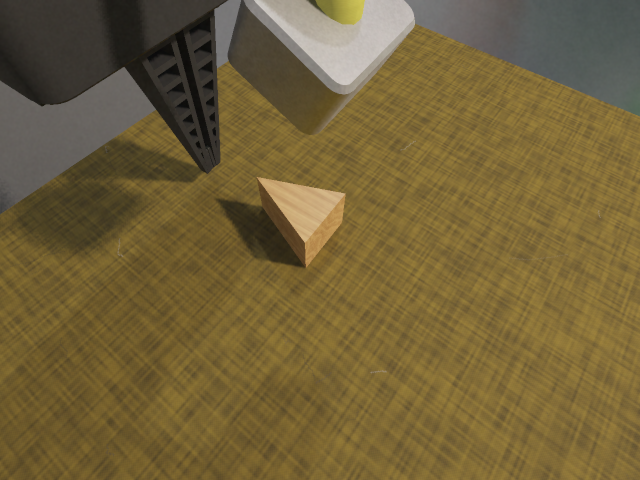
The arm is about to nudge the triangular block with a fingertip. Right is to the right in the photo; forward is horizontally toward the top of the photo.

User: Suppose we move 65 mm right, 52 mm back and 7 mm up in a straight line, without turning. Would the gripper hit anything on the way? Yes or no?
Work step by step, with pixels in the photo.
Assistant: Path of the gripper's tip: (210, 166) to (310, 229)
Height above the table: 13 mm to 20 mm
After 37 mm, a finger hits the triangular block at (256, 177).
Answer: Yes
